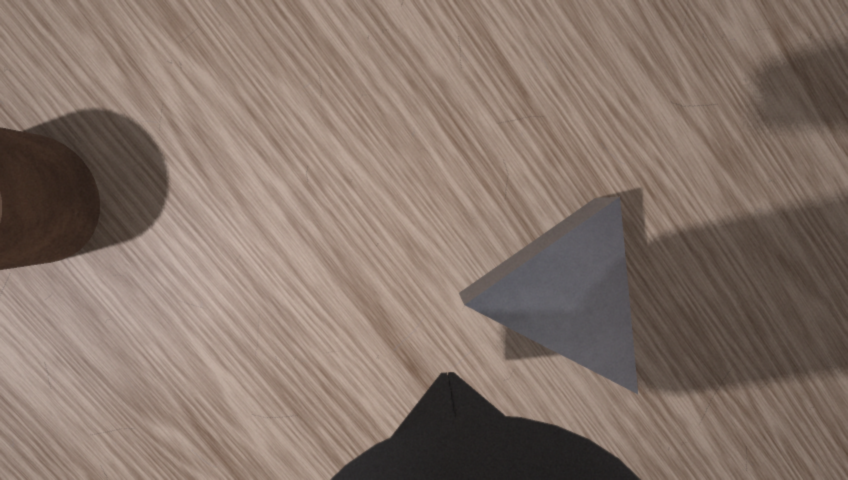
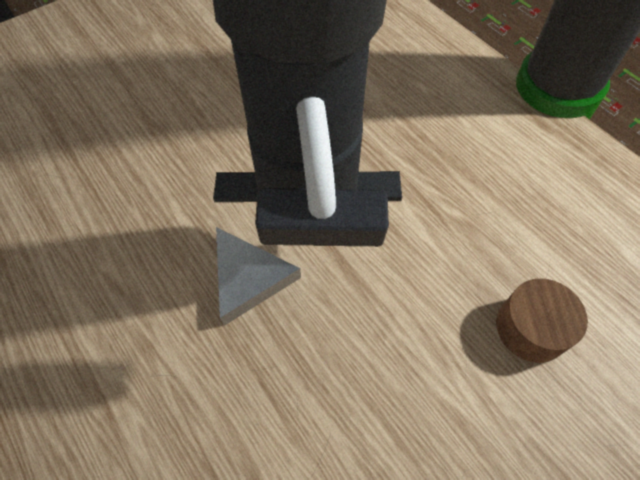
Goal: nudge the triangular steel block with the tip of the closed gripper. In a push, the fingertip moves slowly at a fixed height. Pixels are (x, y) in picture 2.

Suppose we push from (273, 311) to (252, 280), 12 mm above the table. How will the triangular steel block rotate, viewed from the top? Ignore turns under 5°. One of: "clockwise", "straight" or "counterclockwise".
straight
